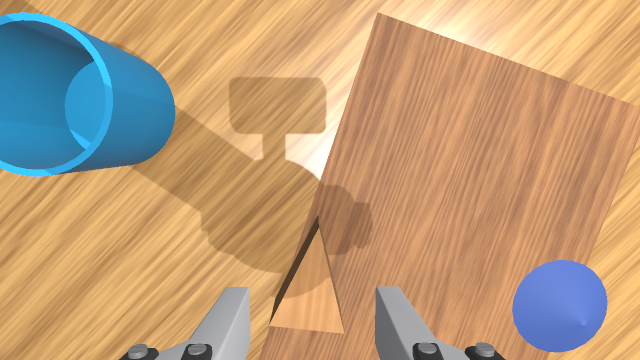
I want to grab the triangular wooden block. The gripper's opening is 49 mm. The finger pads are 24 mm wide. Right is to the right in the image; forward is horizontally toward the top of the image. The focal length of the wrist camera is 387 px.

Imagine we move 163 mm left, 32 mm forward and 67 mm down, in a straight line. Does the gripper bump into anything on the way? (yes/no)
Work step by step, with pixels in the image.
Path of the gripper's tip: (312, 315) to (16, 206)
Height above the table: 131 mm to 63 mm
Nothing is in the way.
Answer: no
